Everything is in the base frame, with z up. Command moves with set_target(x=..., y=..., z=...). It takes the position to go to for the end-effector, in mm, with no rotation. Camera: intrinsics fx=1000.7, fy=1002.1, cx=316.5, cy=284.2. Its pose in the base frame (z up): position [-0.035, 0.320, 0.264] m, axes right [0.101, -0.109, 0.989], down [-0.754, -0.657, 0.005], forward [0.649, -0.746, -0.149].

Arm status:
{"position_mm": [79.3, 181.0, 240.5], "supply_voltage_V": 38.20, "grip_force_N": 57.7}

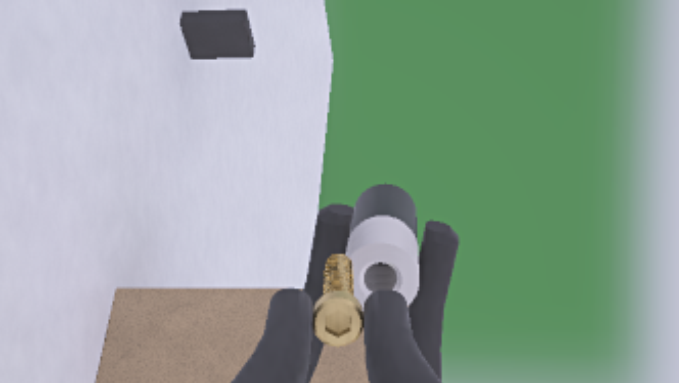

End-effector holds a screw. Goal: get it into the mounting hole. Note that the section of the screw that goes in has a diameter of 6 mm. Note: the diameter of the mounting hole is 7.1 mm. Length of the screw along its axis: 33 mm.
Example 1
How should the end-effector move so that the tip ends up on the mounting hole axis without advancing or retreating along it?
set_target(x=78.2, y=178.0, z=249.0)
